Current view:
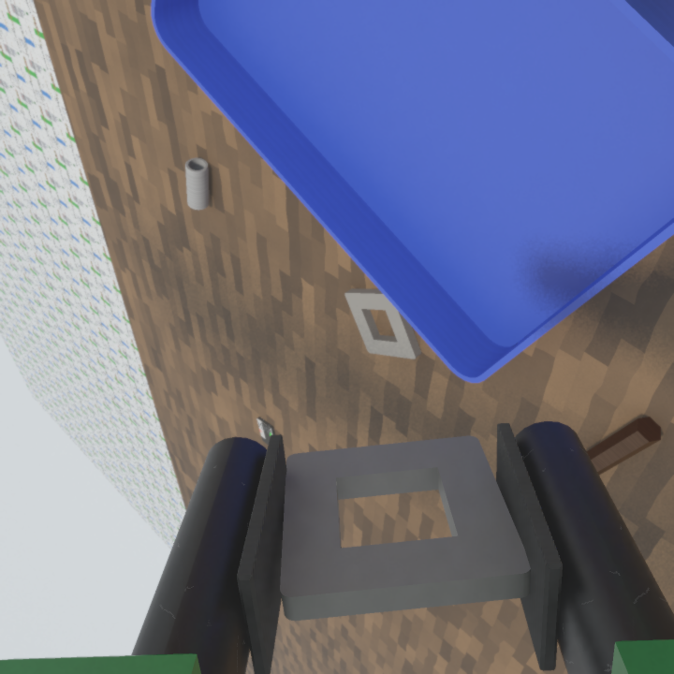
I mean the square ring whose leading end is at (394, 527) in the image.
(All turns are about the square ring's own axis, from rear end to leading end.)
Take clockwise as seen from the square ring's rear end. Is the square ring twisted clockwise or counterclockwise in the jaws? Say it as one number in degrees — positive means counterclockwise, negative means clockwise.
4

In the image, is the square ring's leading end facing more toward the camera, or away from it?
Away

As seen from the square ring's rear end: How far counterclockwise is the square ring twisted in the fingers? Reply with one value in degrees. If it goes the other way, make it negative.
4

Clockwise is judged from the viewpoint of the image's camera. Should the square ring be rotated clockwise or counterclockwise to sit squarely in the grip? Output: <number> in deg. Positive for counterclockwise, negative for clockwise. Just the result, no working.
-4
